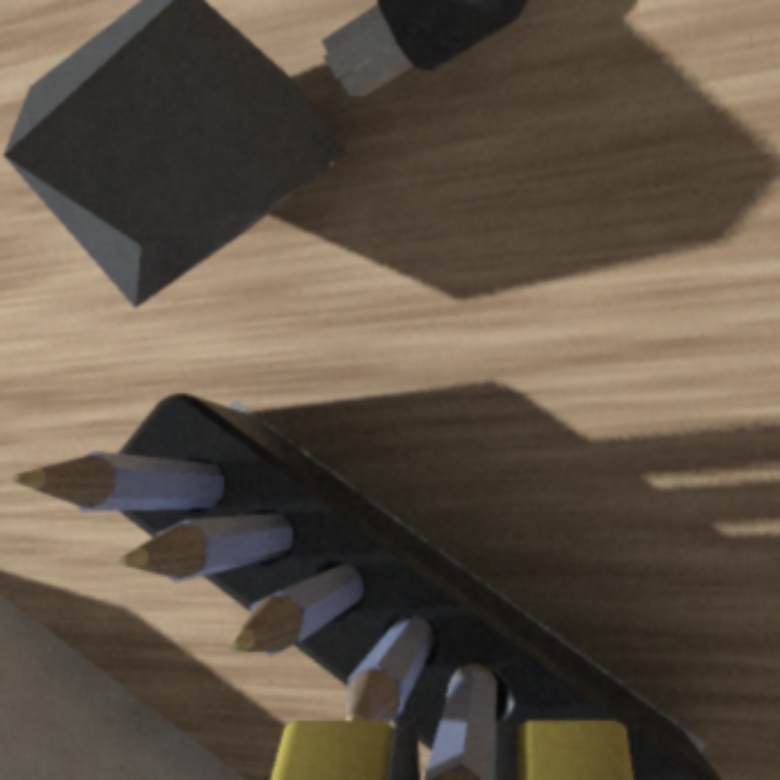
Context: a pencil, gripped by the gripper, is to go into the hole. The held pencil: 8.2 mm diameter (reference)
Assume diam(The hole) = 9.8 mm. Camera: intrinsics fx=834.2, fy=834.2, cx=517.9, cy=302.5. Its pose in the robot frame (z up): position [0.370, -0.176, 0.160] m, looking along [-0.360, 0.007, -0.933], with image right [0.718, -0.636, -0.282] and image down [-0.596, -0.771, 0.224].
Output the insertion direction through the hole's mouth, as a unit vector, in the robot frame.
[-0.50, -0.16, -0.85]

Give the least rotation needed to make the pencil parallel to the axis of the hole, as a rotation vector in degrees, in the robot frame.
[2, -2, -1]

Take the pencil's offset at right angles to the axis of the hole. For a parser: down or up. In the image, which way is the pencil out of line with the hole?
up

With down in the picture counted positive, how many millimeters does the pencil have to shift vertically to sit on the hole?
2.1 mm

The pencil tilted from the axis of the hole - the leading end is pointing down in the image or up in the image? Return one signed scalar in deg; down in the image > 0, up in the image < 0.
3
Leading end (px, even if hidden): (473, 688)
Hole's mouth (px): (481, 699)
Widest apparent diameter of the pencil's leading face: 39 px
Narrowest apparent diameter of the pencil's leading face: 35 px
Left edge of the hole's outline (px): (454, 699)
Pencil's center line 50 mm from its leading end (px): (463, 761)
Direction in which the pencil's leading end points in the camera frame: [-0.03, 0.27, 0.96]

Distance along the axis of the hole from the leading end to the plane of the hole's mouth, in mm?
Can't tell exactly when looking along the axis: probably 0 to 12 mm. A side view would settle it.
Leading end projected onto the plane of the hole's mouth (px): (473, 686)
